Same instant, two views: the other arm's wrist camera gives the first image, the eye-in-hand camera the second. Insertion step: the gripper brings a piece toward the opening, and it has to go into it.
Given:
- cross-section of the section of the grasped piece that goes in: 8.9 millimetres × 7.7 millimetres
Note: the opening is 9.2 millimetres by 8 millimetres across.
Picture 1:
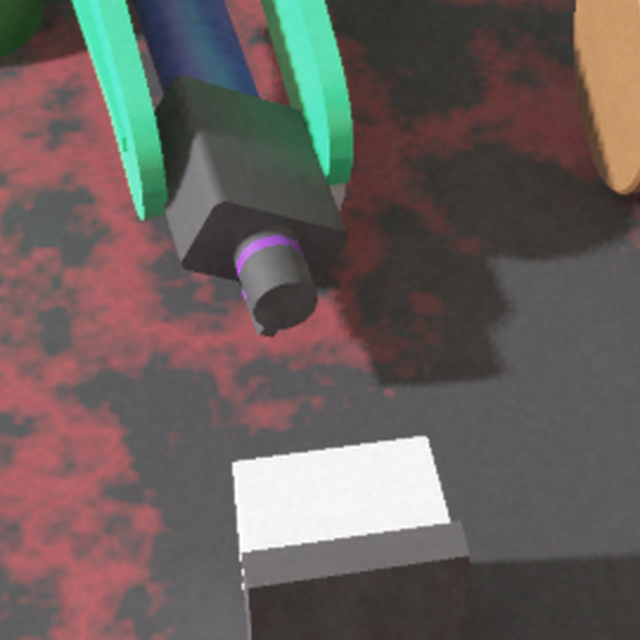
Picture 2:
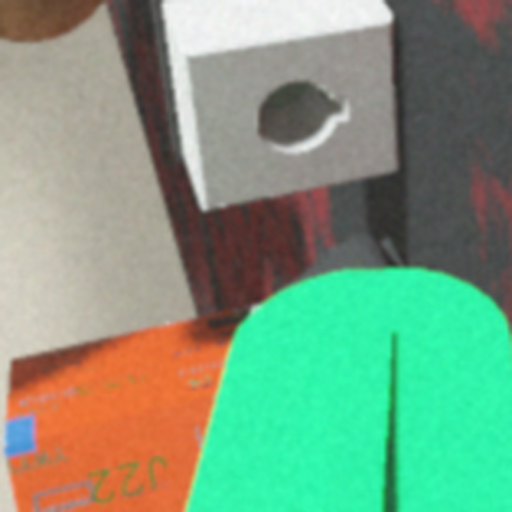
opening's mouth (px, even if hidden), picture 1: [330, 513]
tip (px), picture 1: [285, 306]
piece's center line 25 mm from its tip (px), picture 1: [232, 155]
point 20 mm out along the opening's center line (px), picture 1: [298, 369]
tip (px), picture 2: [347, 277]
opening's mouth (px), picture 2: [296, 116]
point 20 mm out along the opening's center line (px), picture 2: [346, 224]
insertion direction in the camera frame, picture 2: [-0.36, -0.53, 0.77]
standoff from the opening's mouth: 28 mm
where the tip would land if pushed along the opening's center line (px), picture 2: [278, 119]
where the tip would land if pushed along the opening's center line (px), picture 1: [329, 501]

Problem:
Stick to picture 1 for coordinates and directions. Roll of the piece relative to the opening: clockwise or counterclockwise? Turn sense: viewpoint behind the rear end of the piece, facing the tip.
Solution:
counterclockwise

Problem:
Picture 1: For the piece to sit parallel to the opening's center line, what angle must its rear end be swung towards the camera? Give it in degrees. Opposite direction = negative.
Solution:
-1

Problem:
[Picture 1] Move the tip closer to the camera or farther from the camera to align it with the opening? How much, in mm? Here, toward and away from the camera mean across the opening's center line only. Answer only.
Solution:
2 mm farther

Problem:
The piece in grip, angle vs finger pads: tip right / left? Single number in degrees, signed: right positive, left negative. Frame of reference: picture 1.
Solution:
0
